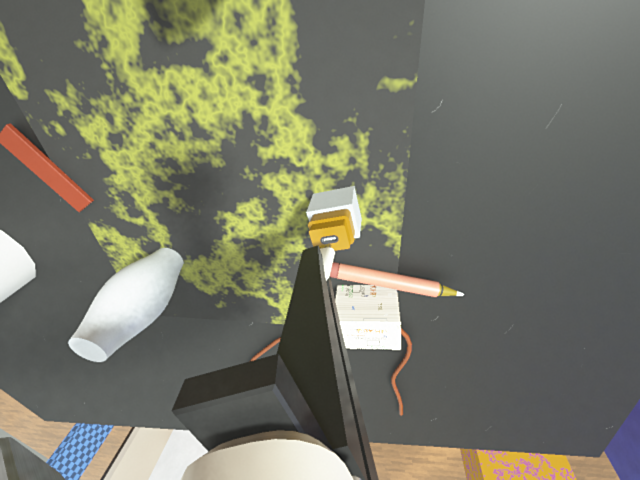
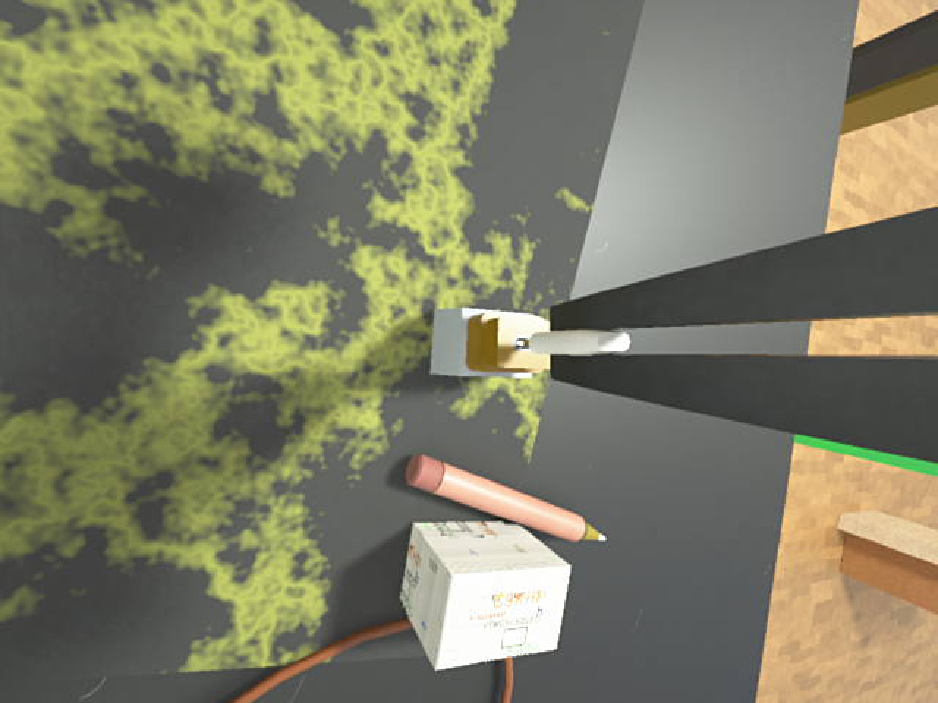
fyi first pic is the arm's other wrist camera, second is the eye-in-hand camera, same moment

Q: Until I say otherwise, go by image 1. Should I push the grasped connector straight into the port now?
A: No. Roll the grasped connector 4.0° clockwise, as seen from its rear end. Shift the grasped connector 1.7 mm right and 1.0 mm closer to the camera. Then slide it straight in.
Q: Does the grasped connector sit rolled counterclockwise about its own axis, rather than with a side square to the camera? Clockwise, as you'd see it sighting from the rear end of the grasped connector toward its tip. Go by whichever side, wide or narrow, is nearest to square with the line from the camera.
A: yes
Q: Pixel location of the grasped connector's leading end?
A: x=324, y=246
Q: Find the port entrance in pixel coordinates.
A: x=329, y=239
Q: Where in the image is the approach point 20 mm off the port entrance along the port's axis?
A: x=324, y=258
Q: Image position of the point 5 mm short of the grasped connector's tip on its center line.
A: x=323, y=251
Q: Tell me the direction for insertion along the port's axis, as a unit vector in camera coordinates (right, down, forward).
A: [0.16, -0.50, 0.85]
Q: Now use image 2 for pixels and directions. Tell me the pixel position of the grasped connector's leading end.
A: x=534, y=343
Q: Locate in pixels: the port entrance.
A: x=527, y=343
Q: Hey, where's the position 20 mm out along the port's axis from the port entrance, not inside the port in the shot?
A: x=567, y=342
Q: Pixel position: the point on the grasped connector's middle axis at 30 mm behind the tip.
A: x=604, y=341
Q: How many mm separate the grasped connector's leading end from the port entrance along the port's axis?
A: 6.6 mm
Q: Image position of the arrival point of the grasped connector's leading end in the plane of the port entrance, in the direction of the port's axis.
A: x=522, y=343
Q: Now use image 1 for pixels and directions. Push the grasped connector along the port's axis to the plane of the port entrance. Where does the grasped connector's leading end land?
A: x=326, y=240
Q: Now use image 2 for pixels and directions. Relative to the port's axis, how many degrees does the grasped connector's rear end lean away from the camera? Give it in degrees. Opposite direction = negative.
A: -0.7
